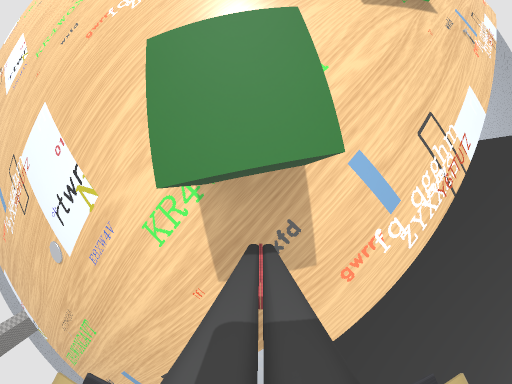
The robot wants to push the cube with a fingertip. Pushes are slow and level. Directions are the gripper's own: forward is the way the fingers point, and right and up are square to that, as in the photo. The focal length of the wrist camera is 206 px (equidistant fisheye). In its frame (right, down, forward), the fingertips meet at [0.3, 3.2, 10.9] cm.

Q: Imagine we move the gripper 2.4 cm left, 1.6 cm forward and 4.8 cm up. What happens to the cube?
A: It slides, and turns clockwise by about 20° (seen from above).
